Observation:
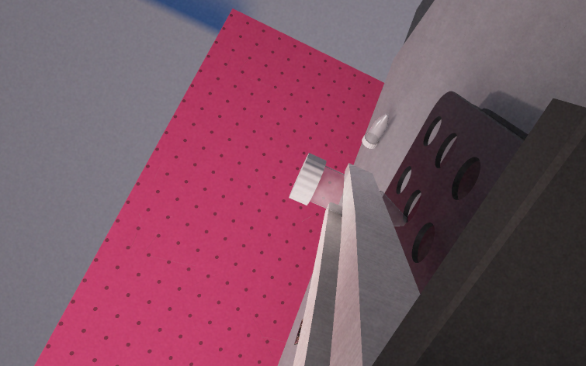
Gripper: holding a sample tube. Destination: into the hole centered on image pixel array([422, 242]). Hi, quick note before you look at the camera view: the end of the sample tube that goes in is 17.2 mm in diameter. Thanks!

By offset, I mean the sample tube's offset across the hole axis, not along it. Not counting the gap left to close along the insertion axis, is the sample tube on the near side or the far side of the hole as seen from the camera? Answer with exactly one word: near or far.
far
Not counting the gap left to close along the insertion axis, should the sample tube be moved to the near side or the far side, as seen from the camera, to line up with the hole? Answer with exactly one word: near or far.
near
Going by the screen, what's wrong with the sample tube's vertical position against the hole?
It's high
